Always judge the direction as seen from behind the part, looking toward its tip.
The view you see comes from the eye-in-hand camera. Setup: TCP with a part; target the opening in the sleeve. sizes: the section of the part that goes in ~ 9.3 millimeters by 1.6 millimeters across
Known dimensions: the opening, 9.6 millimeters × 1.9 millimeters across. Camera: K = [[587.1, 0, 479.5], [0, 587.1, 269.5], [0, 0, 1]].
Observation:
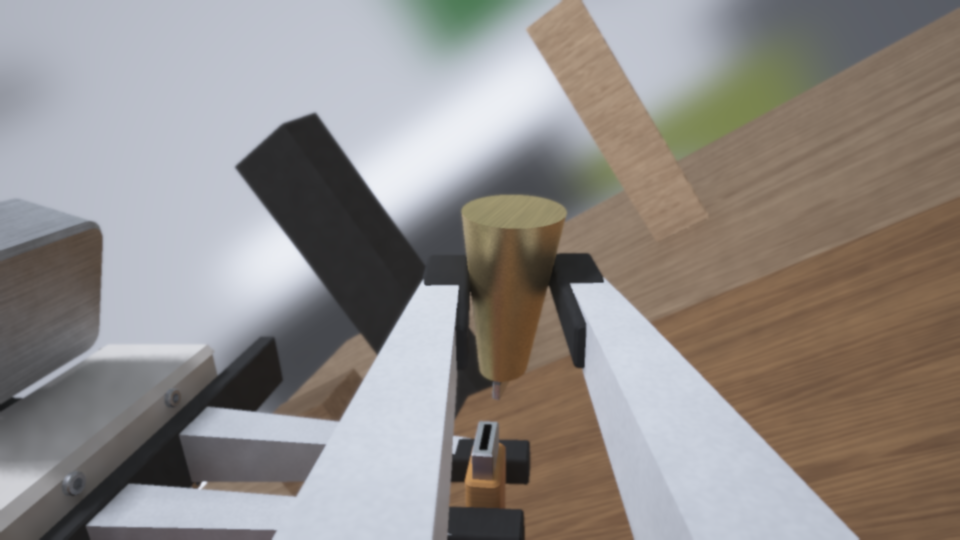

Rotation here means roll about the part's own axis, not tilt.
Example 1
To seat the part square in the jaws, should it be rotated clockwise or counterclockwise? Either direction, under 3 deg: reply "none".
counterclockwise
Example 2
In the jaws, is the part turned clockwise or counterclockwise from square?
clockwise
